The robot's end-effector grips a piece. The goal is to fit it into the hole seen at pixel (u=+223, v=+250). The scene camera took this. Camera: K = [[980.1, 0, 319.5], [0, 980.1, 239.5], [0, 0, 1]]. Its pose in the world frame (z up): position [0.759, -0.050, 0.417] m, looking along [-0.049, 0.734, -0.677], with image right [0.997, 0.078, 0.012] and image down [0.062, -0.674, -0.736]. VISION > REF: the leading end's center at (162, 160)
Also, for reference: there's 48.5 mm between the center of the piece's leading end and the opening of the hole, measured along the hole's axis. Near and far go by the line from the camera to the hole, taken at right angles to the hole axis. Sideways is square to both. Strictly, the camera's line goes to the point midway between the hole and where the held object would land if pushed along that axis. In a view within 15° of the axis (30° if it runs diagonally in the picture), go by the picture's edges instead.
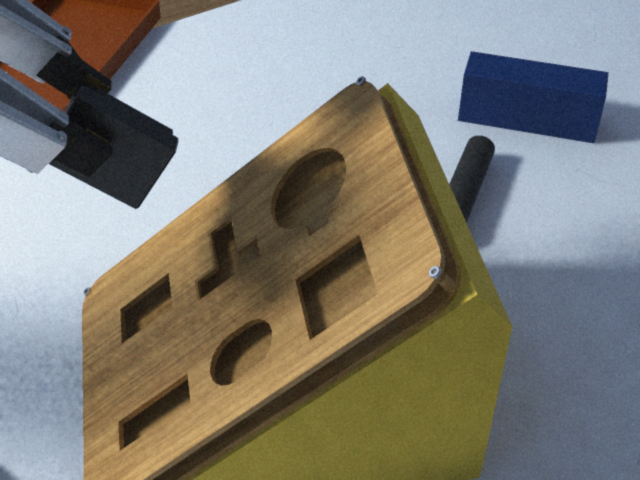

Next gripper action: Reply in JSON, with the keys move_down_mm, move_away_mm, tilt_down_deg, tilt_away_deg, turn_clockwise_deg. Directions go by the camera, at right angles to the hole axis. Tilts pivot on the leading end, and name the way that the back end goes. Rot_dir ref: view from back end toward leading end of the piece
{"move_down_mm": 17.8, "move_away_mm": -21.5, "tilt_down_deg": -9, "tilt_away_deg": -20, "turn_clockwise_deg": -2}

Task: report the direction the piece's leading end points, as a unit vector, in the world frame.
[0.84, -0.01, -0.54]

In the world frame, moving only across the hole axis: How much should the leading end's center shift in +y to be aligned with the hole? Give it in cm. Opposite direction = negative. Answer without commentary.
-2.76

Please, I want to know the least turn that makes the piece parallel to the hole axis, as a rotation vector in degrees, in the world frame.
[6, 19, 8]
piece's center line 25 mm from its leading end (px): (118, 136)
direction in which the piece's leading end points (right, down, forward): [0.83, 0.45, 0.31]
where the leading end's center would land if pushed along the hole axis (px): (226, 209)
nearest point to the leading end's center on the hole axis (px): (157, 201)
